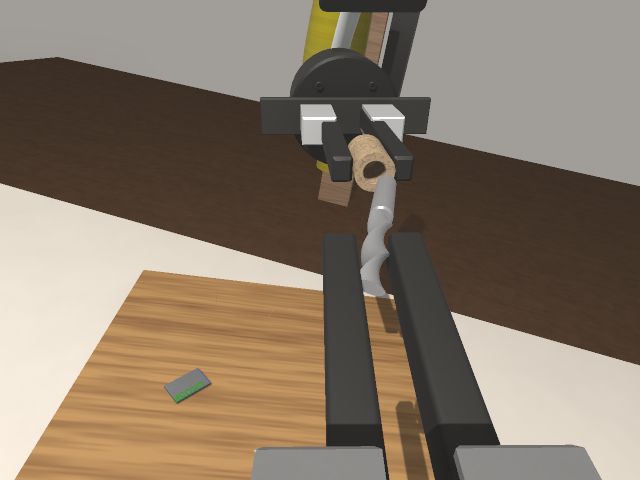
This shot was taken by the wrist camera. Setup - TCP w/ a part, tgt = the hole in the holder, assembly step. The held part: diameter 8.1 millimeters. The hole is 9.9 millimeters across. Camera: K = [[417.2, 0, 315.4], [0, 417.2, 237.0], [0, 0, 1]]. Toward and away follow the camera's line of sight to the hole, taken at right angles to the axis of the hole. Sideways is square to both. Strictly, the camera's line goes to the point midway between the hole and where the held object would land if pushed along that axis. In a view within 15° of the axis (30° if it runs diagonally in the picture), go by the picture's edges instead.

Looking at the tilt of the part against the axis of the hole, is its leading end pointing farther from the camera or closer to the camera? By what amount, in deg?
10° farther
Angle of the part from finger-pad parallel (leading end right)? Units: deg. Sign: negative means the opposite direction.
+11
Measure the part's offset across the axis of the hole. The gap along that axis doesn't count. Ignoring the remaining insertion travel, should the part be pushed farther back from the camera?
No.
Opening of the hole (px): [374, 172]
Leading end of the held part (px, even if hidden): [386, 183]
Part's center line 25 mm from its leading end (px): [382, 206]
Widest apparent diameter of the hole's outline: 23 px
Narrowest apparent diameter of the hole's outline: 21 px
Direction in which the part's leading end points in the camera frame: [0.20, -0.43, 0.88]
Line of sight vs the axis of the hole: 23°
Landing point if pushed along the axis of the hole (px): [381, 175]
